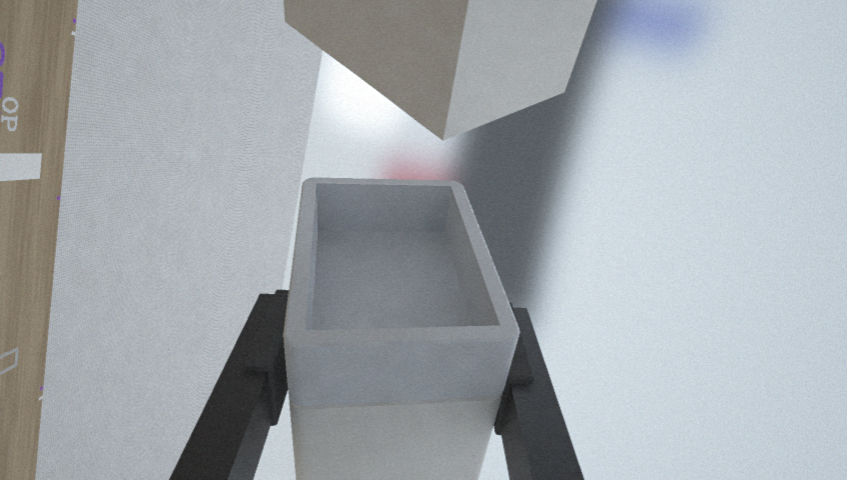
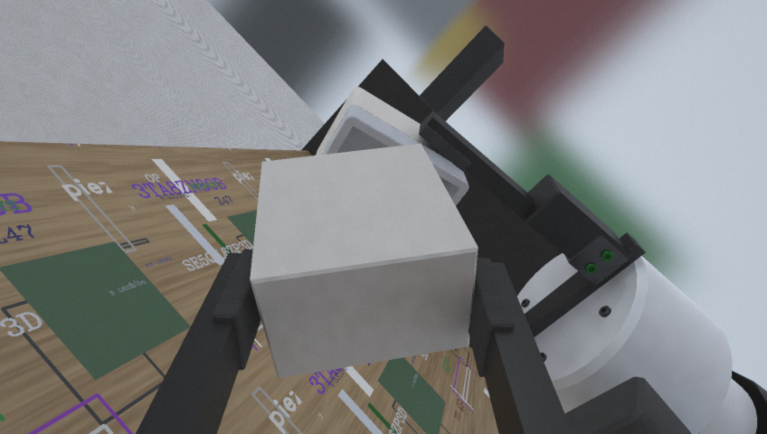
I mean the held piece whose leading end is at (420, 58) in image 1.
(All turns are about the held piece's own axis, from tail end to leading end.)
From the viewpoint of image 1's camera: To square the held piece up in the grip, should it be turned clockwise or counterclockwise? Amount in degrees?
6° clockwise
